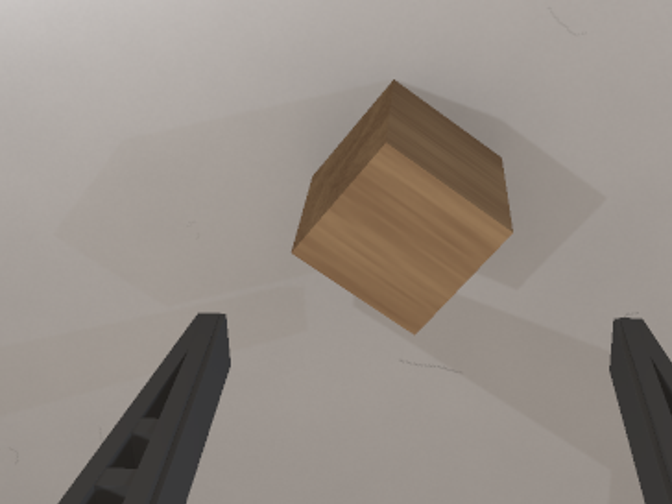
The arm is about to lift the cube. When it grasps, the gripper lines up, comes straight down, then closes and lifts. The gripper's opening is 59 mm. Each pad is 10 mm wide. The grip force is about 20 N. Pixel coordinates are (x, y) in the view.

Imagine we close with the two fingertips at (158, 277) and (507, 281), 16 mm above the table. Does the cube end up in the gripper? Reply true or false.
false
